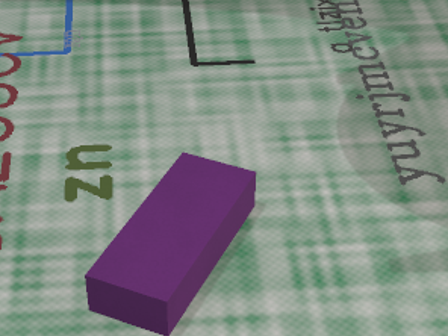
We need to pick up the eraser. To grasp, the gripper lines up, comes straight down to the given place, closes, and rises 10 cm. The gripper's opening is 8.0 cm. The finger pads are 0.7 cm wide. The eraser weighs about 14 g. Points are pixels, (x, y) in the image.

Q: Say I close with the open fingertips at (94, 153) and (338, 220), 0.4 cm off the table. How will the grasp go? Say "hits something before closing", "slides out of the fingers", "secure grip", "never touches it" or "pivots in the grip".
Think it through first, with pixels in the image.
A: Way in: clear.
The fingers overlap it by 0.9 cm from their tips.
Width at the pads: 2.3 cm
Once gripped, the pads press on it head-on.
Weight: about 14 g
Center of mass: (176, 238), 2.8 cm horizontally from the middle of where it's gripped
The pads can hold that.
Answer: secure grip
